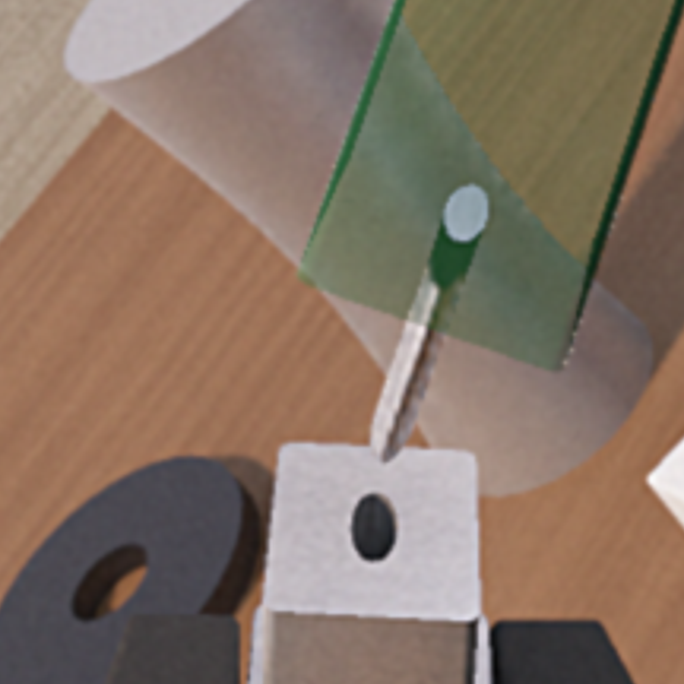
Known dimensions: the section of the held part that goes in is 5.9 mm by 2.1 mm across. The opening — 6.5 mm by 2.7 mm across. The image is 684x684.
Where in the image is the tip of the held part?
(388, 437)
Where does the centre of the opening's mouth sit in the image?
(374, 526)
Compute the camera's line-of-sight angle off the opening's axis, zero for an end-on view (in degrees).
53°
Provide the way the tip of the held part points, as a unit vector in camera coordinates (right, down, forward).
[-0.24, 0.85, 0.47]
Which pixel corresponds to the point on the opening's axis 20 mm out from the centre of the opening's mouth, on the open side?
(384, 220)
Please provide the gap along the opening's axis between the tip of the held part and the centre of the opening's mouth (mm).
8 mm
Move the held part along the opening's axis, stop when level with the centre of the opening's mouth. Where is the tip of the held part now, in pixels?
(384, 562)
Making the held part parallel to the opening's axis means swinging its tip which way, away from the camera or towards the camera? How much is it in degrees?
towards, 1°
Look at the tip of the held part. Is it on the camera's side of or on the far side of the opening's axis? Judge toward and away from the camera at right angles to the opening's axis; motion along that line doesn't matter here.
camera's side
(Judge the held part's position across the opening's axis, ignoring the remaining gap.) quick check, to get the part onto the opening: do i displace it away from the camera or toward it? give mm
away from the camera, 3 mm
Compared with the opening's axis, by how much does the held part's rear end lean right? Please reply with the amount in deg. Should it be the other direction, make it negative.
14
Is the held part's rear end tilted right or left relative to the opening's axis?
right
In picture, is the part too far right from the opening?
Yes
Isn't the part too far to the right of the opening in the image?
Yes
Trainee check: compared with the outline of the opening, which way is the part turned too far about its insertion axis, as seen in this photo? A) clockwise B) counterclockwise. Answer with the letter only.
A
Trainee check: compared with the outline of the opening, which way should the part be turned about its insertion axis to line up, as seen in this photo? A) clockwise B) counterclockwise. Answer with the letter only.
B
